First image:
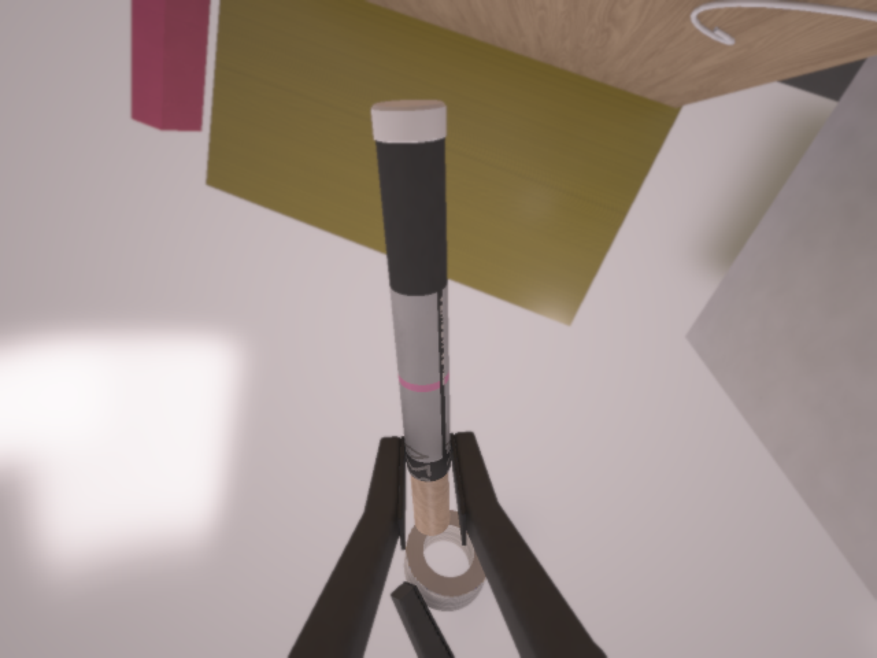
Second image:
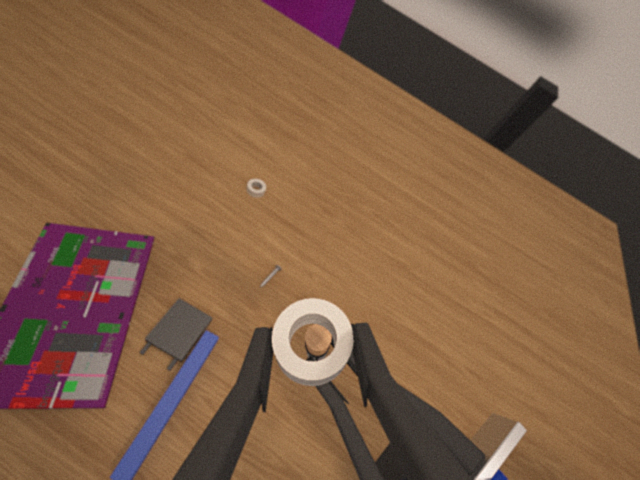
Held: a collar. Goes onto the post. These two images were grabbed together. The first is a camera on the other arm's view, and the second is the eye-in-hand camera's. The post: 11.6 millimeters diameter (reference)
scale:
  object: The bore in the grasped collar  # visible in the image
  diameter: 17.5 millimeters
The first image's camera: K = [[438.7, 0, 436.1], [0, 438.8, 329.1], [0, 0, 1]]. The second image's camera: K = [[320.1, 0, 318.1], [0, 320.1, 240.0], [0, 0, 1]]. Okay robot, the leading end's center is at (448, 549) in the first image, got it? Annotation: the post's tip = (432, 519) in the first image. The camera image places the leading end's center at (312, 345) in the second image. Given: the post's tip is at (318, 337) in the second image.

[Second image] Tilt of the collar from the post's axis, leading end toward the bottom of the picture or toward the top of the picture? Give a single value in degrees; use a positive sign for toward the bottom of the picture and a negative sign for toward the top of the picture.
10
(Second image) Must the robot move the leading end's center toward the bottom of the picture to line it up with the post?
No
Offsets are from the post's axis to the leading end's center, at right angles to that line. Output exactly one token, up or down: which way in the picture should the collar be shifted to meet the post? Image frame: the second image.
up
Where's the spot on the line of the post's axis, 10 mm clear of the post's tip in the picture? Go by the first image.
(433, 537)
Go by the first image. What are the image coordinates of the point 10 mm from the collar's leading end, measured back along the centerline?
(445, 563)
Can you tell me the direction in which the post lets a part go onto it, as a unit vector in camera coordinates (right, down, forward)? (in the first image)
[-0.03, -0.84, -0.53]
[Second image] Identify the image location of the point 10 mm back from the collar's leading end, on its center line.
(312, 337)
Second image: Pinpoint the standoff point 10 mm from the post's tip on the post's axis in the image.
(318, 334)
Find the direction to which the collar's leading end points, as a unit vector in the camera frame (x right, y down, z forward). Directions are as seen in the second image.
[-0.04, 0.55, 0.84]
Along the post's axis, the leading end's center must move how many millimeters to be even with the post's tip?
14.7 mm
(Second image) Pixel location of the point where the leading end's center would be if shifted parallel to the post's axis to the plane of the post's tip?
(312, 348)
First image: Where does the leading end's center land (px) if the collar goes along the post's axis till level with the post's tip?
(448, 523)
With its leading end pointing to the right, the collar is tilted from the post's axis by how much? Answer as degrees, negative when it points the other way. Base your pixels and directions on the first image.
8
